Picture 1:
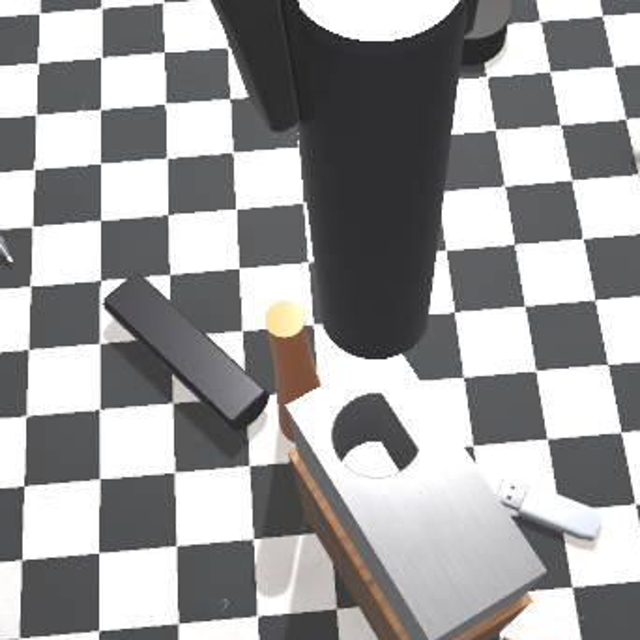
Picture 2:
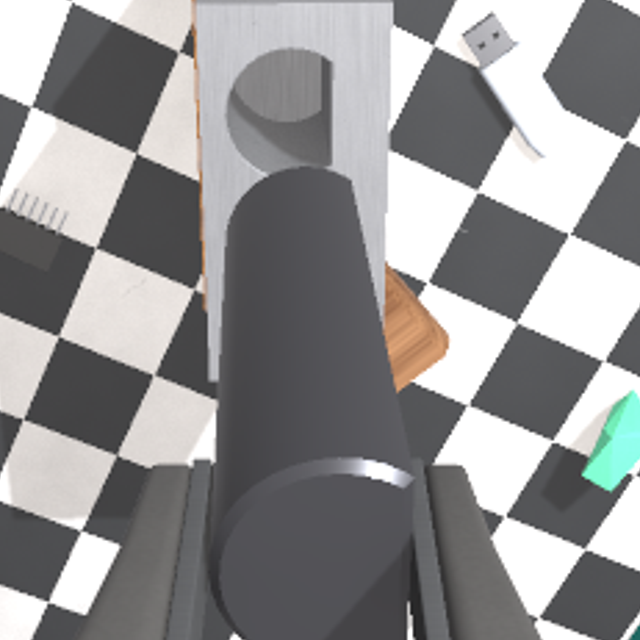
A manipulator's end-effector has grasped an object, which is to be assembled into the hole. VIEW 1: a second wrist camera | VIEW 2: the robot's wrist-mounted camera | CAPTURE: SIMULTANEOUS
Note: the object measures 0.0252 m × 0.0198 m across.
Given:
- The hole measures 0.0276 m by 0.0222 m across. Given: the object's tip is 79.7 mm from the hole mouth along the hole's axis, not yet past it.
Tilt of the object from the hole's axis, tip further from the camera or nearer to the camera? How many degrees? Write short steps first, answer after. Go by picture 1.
If it were straight, the object would be seen about 28° from end-on
It's seen about 28° from end-on
Its rear end leans 28 - 28 = 0°
Answer: 0°
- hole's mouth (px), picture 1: (376, 434)
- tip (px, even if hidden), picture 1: (375, 310)
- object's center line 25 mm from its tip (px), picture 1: (375, 252)
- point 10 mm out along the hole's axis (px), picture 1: (376, 423)
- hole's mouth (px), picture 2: (291, 115)
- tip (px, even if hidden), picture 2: (304, 241)
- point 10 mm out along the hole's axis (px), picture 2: (292, 128)
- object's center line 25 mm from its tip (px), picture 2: (310, 303)
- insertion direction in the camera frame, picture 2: [-0.04, -0.48, 0.88]
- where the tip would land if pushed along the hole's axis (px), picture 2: (291, 110)
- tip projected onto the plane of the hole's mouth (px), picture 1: (374, 431)
